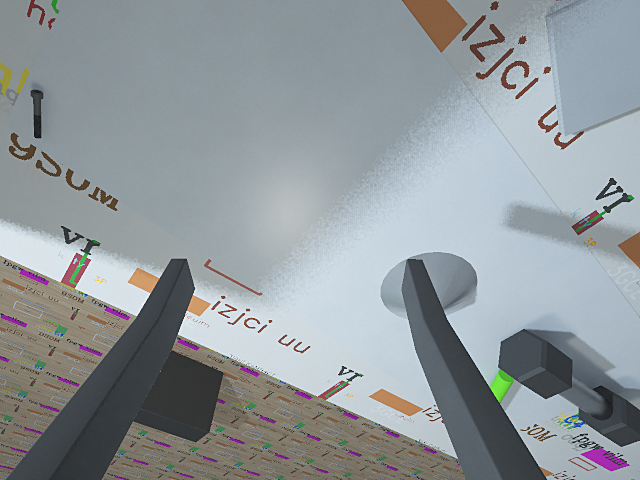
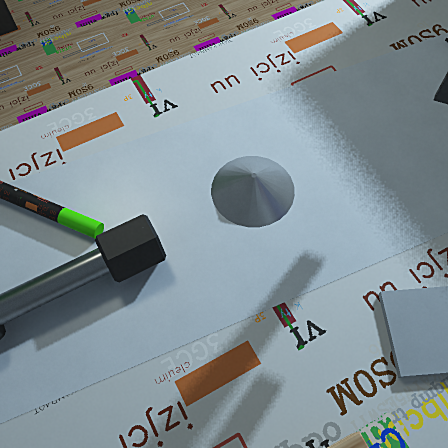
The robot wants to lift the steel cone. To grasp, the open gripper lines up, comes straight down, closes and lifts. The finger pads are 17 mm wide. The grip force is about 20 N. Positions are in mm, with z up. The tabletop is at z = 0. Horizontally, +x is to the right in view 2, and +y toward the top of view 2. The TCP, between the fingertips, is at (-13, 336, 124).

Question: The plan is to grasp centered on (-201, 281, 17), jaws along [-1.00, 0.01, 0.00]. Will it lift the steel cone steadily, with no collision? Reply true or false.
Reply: false
